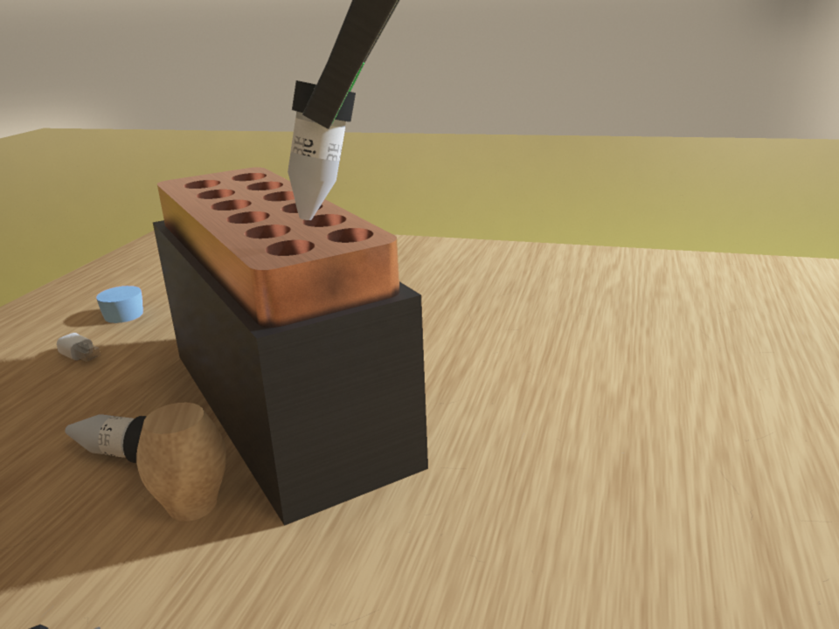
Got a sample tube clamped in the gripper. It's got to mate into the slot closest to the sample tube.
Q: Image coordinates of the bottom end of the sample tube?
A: (305, 218)
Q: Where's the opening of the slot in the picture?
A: (290, 247)
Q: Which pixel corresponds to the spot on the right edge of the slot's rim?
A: (314, 245)
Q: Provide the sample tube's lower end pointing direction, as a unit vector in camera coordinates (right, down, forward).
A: [-0.20, 0.94, 0.27]
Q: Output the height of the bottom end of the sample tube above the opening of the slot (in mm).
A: 13 mm
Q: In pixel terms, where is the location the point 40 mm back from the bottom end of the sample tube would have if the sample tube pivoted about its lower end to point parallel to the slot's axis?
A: (295, 131)
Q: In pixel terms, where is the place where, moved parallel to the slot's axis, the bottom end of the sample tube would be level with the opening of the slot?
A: (308, 245)
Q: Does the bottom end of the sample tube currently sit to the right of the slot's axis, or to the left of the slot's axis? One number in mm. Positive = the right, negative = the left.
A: 9
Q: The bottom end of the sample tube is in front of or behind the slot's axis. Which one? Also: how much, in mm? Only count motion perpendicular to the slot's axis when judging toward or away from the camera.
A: Behind, 1 mm
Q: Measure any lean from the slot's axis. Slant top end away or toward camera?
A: toward
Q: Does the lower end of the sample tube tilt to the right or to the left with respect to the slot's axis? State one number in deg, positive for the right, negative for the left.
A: -15
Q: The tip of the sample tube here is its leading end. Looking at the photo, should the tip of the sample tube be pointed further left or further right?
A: It should be pointed further right.
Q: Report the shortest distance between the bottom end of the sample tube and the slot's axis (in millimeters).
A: 9 mm
